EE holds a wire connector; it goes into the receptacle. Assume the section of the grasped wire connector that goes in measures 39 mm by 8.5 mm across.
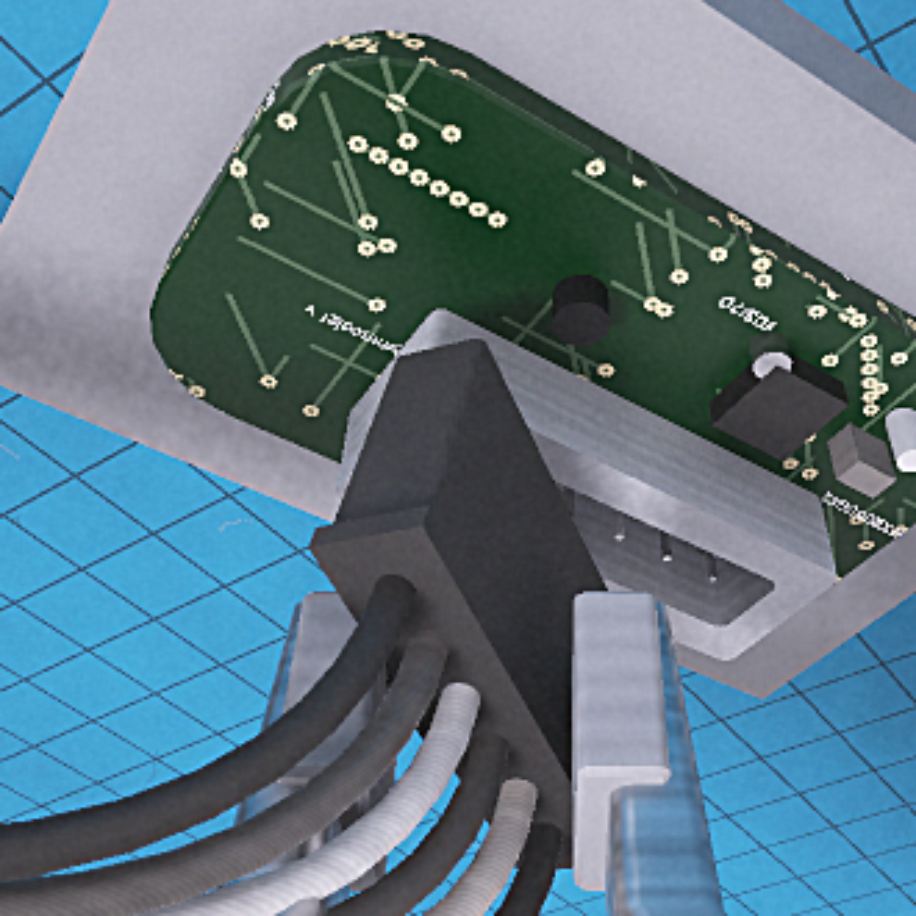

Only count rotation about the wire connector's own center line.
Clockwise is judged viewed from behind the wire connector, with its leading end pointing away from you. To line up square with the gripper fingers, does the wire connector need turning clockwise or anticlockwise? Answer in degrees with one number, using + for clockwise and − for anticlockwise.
21

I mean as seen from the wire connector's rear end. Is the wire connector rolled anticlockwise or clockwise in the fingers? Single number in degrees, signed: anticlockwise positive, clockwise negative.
21
